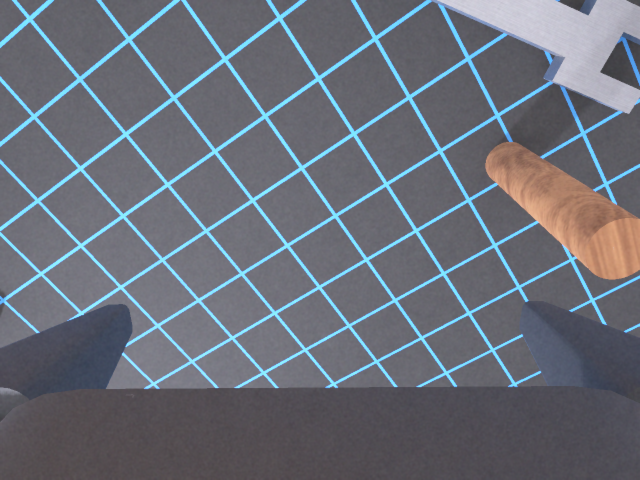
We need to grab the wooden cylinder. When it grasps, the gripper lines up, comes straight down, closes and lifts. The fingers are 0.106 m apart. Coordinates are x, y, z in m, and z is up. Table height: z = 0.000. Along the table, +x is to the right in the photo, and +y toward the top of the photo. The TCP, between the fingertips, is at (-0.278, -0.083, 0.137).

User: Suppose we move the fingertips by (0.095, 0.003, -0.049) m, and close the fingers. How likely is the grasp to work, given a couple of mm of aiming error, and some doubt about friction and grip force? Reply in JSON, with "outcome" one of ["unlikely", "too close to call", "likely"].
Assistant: {"outcome": "likely"}
